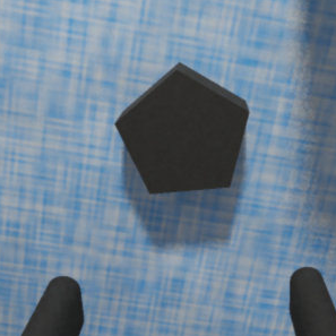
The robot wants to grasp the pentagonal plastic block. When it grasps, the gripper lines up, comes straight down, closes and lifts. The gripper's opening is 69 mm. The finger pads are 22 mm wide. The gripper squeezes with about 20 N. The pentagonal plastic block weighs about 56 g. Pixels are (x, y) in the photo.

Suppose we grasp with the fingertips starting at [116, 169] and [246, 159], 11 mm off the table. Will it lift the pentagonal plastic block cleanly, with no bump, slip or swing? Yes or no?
Yes
